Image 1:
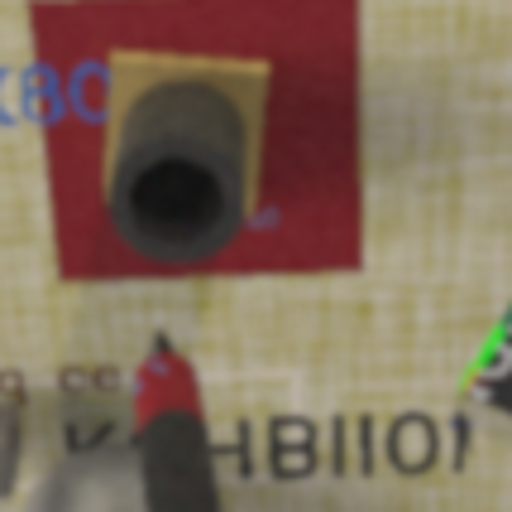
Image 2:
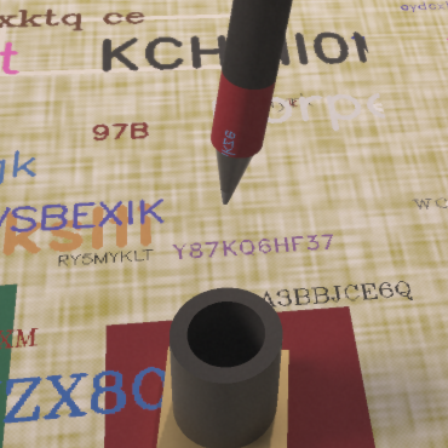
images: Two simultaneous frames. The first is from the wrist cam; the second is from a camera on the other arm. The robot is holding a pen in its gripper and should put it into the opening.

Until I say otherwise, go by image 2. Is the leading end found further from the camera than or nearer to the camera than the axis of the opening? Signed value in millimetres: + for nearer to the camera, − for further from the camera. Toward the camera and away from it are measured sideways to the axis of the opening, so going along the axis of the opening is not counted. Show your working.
Image 2: leading end at [225, 203], opening at [226, 333]
Image 1: leading end at [158, 329], opening at [176, 201]
Let g be the gap along the axis, d the offset away from image 2's camera, and s the offset to the right in image 2
s ≈ -0.6 mm
In image 2 it looks 21.9 mm out along the axis: 0.56 g + 0.83 d = 21.9
In image 1 it looks 17.7 mm out along the axis: 0.43 g - 0.9 d - 0.08 s = 17.7
Solving: g = 39.9 mm, d = -0.5 mm
Answer: 0.5
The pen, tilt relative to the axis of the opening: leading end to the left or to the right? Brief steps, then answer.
Leading end at [225, 203]
30 mm back along its center line: [250, 68]
If it were straight, that would be at [226, 73]
The difference has a component of 23.4 px to the right
At about 6.55 px/mm, that's 23.4 / 6.55 = 3.6 mm
Its rear end leans asin(3.6 / 30) = 7° that way, so its leading end points to the left
Answer: left
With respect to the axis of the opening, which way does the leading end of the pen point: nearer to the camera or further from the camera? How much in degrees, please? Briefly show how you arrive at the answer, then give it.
Leading end at [225, 203]
30 mm back along its center line: [250, 68]
If it were straight, that would be at [226, 73]
The difference has a component of 7.1 px further from the camera
At about 4.33 px/mm, that's 7.1 / 4.33 = 1.6 mm
Its rear end leans asin(1.6 / 30) = 3° that way, so its leading end points nearer to the camera
Answer: 3 degrees nearer
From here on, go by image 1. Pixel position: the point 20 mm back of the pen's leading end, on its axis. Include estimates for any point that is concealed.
[168, 401]
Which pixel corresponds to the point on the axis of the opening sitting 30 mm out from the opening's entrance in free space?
[166, 290]
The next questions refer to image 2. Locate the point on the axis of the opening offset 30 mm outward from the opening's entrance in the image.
[228, 237]
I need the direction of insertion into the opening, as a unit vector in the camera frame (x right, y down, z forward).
[-0.09, 0.73, 0.68]
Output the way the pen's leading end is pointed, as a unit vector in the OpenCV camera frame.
[-0.21, 0.76, 0.62]
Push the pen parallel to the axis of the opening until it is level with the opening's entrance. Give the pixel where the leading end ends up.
[223, 336]
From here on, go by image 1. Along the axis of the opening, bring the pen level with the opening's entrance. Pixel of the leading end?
[173, 205]
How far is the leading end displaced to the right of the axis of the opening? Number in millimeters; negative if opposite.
-0.5
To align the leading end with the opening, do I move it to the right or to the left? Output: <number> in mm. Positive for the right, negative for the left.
0.5
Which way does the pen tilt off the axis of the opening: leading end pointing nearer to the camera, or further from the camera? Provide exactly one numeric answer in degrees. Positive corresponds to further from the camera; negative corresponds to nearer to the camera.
4
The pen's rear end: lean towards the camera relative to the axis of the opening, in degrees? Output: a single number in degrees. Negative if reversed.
4
